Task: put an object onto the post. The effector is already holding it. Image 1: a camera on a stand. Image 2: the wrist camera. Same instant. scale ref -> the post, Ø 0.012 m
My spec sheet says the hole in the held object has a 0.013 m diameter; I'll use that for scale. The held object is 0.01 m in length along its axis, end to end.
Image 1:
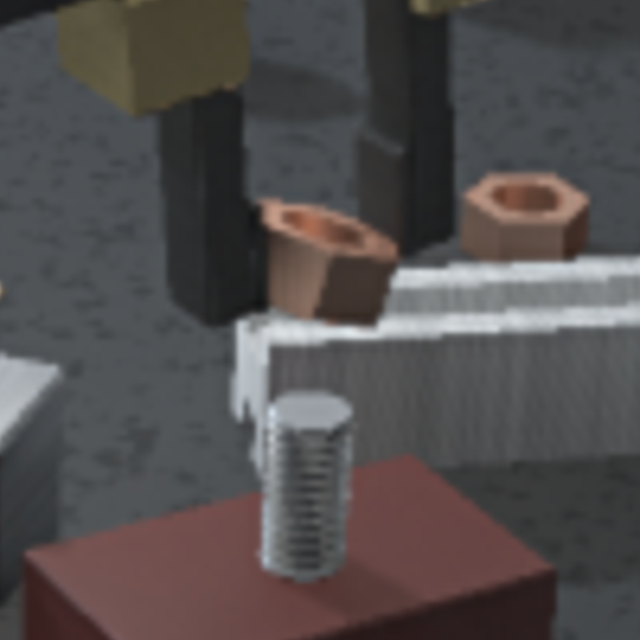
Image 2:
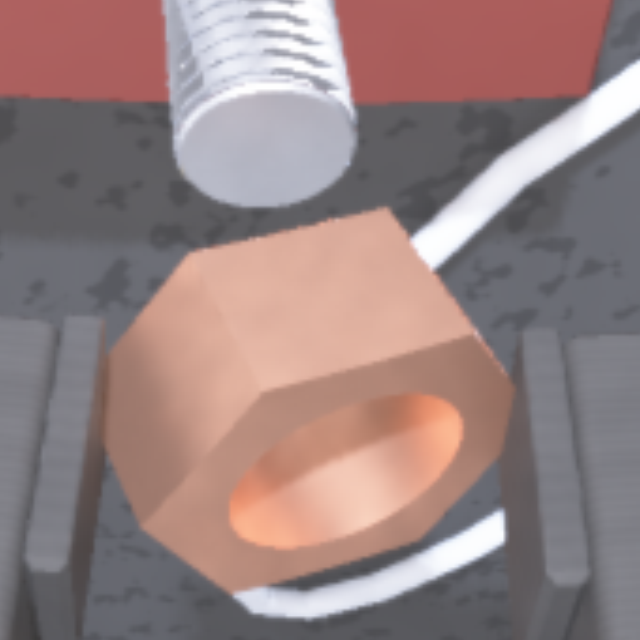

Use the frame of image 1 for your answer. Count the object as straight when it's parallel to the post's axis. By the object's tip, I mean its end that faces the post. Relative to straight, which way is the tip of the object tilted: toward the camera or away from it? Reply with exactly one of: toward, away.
toward

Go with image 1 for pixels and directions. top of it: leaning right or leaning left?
right

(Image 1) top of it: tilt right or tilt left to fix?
left

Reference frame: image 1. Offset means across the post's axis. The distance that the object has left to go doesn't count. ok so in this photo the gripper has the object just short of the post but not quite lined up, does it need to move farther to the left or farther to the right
farther to the right
